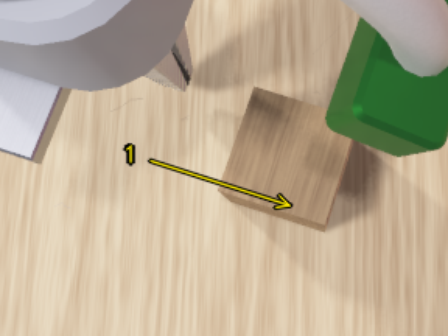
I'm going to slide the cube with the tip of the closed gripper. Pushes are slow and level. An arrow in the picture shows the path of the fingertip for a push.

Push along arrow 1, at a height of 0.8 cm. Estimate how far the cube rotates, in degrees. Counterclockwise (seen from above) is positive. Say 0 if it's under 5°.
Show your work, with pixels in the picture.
The push goes from (150, 160) to (289, 205).
In the picture, it goes mostly right.
The center of mass is at (291, 162). Projected to the push's height, it's at (292, 166).
The push's line passes below the center of mass.
Pushing right, below the center of mass, turns it counterclockwise.
Answer: 37
